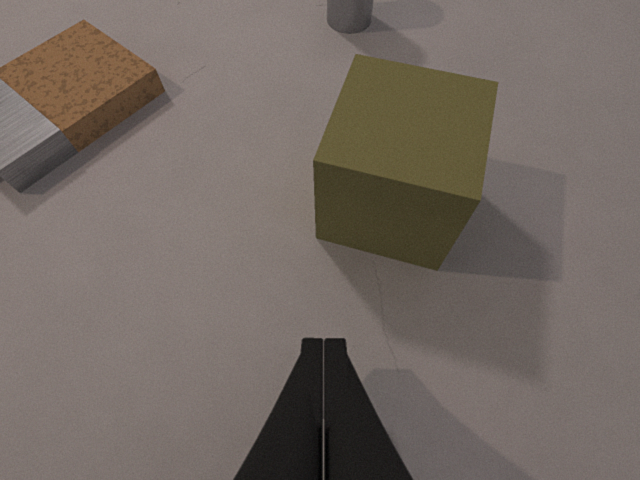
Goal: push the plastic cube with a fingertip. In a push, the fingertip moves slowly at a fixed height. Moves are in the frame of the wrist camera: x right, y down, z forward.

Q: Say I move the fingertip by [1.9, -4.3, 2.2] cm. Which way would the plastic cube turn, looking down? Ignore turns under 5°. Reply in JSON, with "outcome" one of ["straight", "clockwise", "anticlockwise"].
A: {"outcome": "straight"}

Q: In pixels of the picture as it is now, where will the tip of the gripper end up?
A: [382, 210]

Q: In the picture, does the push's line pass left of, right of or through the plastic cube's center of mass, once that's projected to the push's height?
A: Through it

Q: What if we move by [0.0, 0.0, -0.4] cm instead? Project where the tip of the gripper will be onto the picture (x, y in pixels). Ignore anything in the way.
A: [323, 373]
